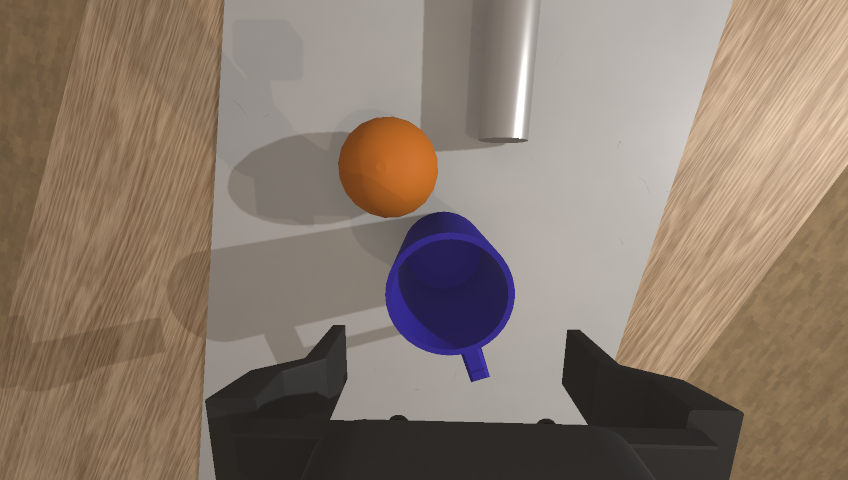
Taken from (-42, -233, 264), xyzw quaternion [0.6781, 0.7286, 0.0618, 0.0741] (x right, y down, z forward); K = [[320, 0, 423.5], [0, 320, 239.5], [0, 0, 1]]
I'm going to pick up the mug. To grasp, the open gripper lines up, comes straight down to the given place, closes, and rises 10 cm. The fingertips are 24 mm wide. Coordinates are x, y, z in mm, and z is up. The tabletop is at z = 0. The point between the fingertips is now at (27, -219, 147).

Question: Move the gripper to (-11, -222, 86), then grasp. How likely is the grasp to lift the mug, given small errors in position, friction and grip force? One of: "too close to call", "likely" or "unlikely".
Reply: too close to call
